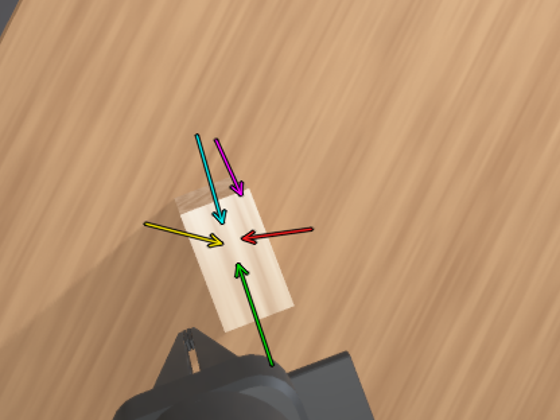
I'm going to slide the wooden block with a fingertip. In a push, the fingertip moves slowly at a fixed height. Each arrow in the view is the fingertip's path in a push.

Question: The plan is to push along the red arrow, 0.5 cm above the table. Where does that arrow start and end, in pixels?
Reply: From [311, 229] to [243, 238]

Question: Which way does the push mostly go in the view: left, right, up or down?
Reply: left

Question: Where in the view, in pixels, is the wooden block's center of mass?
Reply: [231, 249]

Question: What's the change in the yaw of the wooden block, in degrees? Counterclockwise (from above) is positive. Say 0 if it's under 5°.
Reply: 0
